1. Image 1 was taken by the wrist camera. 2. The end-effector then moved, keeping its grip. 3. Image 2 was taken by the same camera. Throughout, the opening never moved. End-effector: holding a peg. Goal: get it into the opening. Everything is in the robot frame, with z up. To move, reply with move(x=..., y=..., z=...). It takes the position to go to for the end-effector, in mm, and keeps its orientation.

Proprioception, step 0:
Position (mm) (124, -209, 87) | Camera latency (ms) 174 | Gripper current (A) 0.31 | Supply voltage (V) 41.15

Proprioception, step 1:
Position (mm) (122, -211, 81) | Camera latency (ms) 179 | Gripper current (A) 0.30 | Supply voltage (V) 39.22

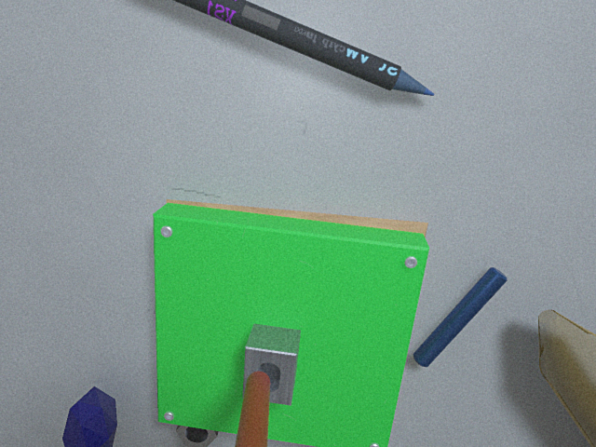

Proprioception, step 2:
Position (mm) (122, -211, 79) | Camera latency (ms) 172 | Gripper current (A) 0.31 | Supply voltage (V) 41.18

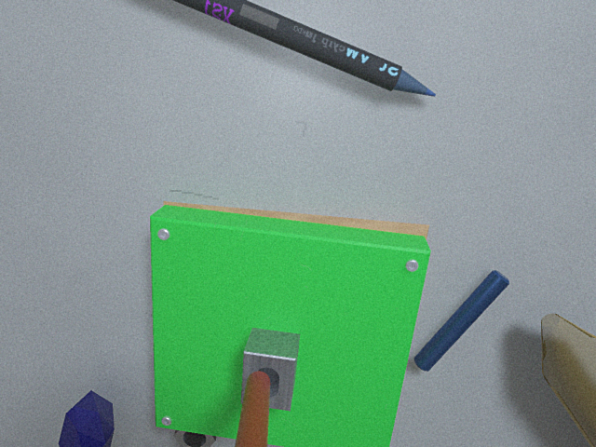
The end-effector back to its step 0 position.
move(x=124, y=-209, z=87)

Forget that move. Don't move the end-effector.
move(x=122, y=-211, z=79)
